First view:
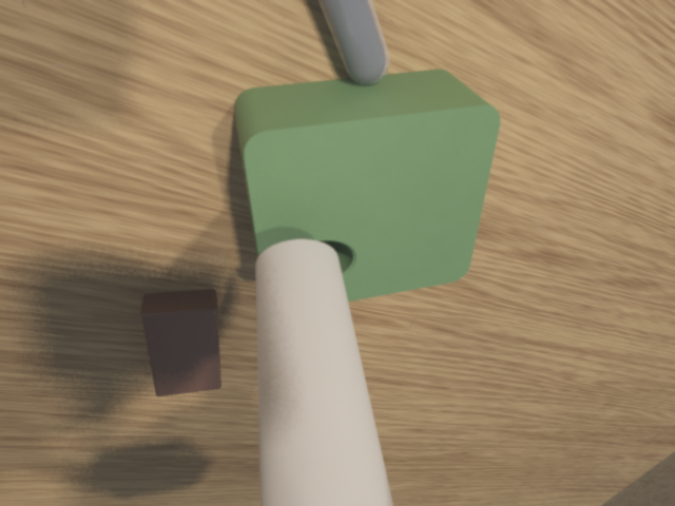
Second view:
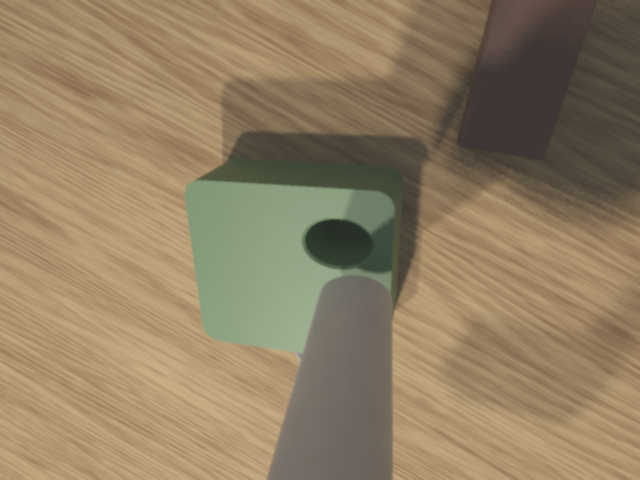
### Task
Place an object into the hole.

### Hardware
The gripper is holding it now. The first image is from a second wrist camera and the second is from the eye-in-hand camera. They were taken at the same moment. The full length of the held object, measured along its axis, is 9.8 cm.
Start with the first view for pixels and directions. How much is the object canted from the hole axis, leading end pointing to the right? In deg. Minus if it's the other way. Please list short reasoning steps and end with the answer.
Leading end at [297, 263]
50 mm back along its center line: [316, 422]
If it were straight, that would be at [341, 416]
The difference has a component of 25.2 px to the left
At about 4.91 px/mm, that's 25.2 / 4.91 = 5.1 mm
Its back end leans asin(5.1 / 50) = 6° that way, so its leading end points to the right
Answer: 6
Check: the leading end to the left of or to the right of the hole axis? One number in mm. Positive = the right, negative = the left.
-6.0
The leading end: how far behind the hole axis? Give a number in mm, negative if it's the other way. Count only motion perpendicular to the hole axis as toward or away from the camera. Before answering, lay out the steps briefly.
The first view: leading end at [297, 263], hole at [318, 264]
The second view: leading end at [355, 299], hole at [337, 244]
Let g be the gap along the axis, d the offset away from the first view's camera, and s the offset to the right in the first view
s ≈ -6.0 mm
In the first view it looks -2.2 mm out along the axis: 0.66 g + 0.75 d + 0.02 s = -2.2
In the second view it looks 13.1 mm out along the axis: 0.45 g - 0.73 d + 0.51 s = 13.1
Solving: g = 12.9 mm, d = -14.2 mm
Answer: -14.2
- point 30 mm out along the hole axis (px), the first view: [341, 332]
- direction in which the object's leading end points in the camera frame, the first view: [-0.14, -0.63, 0.76]
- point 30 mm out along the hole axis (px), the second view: [315, 287]
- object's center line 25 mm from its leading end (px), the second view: [348, 346]
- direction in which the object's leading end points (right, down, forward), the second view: [0.14, -0.39, 0.91]
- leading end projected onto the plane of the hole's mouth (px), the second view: [361, 280]
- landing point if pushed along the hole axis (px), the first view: [289, 237]
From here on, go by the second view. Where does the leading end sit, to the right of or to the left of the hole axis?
right
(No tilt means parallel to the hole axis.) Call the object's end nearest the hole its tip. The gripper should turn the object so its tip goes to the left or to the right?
So the tip goes to the right.
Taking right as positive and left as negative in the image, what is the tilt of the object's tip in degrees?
-5°
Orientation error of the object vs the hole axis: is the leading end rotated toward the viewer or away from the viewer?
away
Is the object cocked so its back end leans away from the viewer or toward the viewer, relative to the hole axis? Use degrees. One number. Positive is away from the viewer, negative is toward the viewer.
-3
